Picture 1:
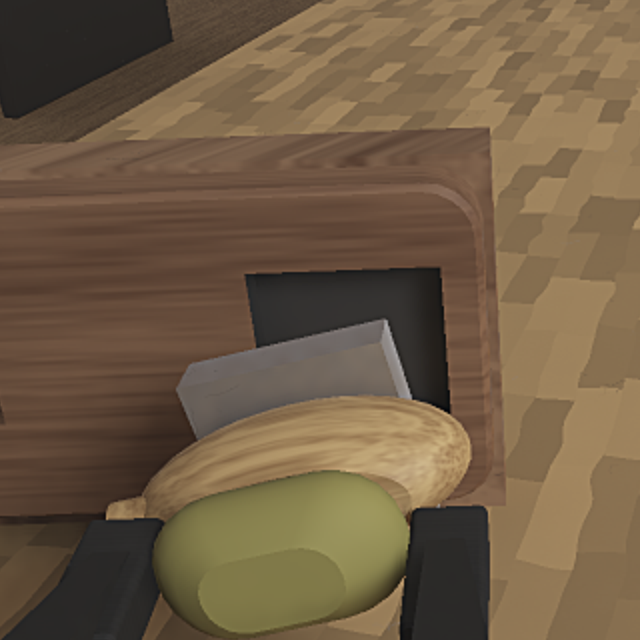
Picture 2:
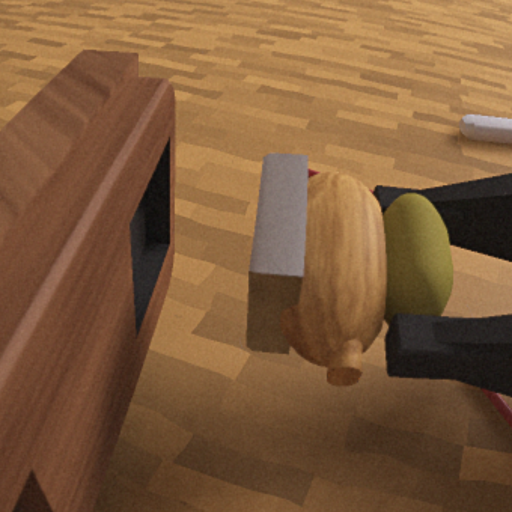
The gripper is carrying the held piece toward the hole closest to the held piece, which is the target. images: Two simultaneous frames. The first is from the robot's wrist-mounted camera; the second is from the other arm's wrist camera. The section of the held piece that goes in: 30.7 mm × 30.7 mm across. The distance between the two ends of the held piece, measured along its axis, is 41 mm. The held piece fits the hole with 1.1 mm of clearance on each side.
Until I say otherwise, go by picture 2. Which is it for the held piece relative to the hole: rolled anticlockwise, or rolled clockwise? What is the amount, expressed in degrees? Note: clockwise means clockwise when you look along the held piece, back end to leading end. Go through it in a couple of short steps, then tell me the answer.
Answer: Across its leading end, its midline runs from (247, 312) to (261, 203)
Matched to the hole, that would run from (247, 303) to (261, 213)
So it's rolled about 12° anticlockwise
Answer: anticlockwise, 12°
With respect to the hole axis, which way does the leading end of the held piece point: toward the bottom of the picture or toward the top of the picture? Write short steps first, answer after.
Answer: Leading end at (255, 254)
30 mm back along its center line: (393, 263)
If it were straight, that would be at (392, 268)
The difference has a component of 5.6 px toward the top of the picture
At about 4.69 px/mm, that's 5.6 / 4.69 = 1.2 mm
Its back end leans asin(1.2 / 30) = 2° that way, so its leading end points toward the bottom of the picture
Answer: down
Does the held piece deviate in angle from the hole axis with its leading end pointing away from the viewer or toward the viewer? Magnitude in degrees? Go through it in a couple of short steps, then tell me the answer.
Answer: If it were straight, the held piece would be seen about 90° from end-on
It's seen about 88° from end-on
Its back end leans 90 - 88 = 2° toward the viewer, so its leading end points away from the viewer
Answer: away, 2°
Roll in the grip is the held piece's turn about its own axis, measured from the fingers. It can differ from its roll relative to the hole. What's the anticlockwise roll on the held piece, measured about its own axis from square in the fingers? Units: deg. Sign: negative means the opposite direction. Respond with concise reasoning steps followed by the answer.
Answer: Across its leading end, its midline runs from (247, 312) to (261, 203)
Square in the fingers, that would run from (247, 303) to (261, 213)
So it's rolled about 12° anticlockwise
Answer: 12
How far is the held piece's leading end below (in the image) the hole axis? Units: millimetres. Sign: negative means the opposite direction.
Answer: 0.8
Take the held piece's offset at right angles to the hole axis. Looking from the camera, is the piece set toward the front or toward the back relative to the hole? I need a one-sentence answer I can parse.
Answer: It is set toward the front.
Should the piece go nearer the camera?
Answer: No
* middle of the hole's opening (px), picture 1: (352, 355)
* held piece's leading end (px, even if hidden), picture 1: (320, 422)
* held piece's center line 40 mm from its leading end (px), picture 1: (274, 585)
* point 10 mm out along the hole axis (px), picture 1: (345, 385)
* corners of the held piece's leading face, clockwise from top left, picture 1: (198, 362), (383, 319), (435, 479), (262, 517)
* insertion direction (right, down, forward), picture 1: [-0.02, -0.46, 0.89]
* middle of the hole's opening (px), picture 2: (153, 236)
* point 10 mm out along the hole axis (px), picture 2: (197, 242)
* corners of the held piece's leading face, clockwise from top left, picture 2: (263, 157), (259, 242), (245, 345), (248, 270)
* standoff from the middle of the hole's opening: 22.9 mm
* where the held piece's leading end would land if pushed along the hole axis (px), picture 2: (150, 239)
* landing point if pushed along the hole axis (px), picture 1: (338, 351)
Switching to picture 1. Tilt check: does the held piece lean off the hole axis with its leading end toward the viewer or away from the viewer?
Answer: away
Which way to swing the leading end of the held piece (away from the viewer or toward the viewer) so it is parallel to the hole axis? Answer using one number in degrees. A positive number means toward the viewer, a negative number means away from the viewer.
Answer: 3
